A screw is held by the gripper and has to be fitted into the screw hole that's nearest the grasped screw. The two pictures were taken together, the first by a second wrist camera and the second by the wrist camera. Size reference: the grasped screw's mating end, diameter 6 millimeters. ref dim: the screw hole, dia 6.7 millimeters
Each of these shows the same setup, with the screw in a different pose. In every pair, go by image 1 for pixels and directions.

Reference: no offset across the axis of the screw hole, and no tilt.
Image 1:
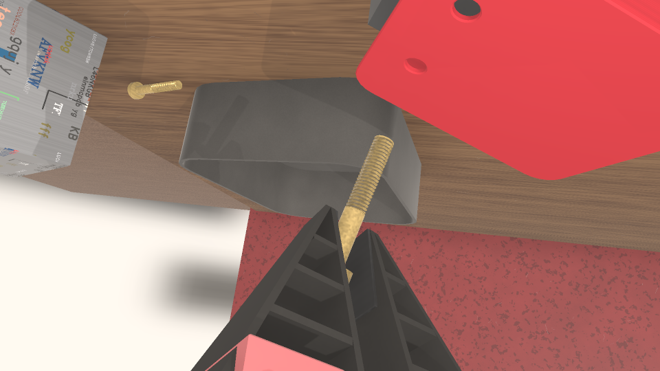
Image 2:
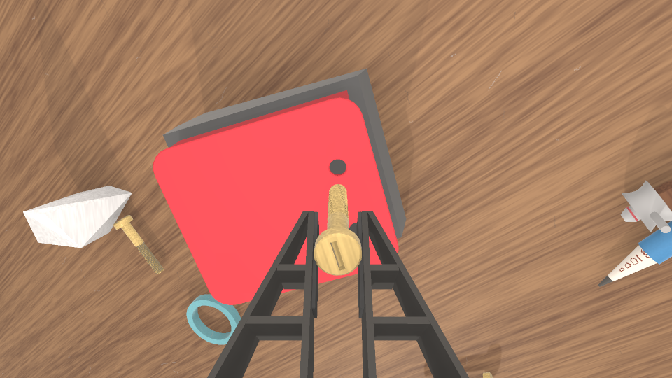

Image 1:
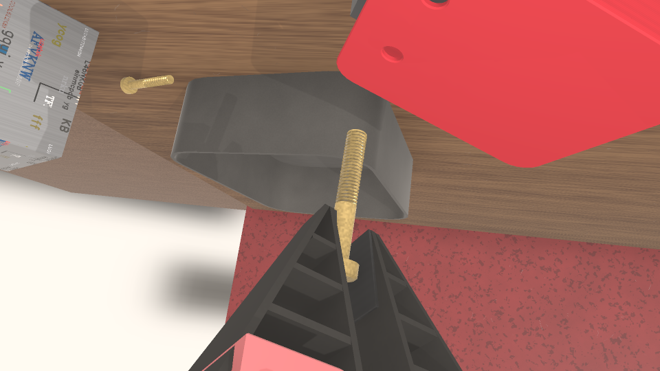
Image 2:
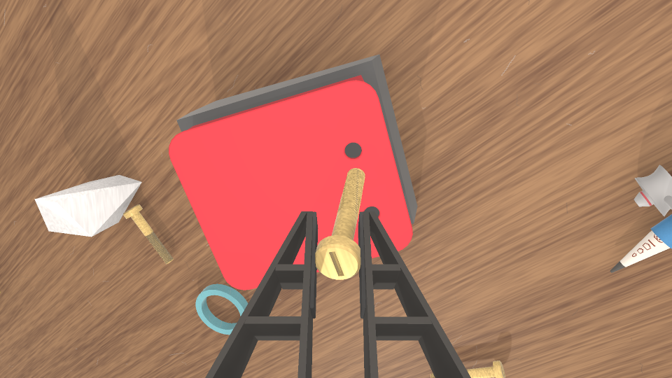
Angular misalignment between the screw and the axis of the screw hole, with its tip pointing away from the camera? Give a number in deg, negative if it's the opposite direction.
7
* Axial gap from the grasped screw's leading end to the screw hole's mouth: 29.3 mm

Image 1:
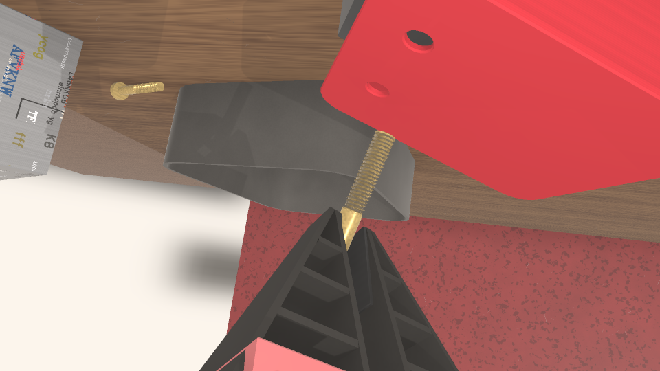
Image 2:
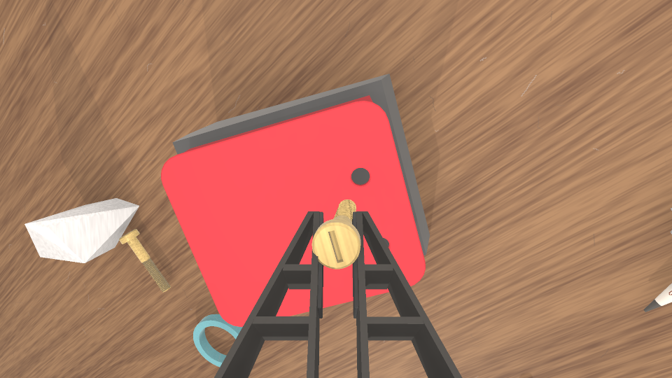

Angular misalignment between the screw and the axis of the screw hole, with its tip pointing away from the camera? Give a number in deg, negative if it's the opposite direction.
-9
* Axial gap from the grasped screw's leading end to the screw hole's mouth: 13.4 mm
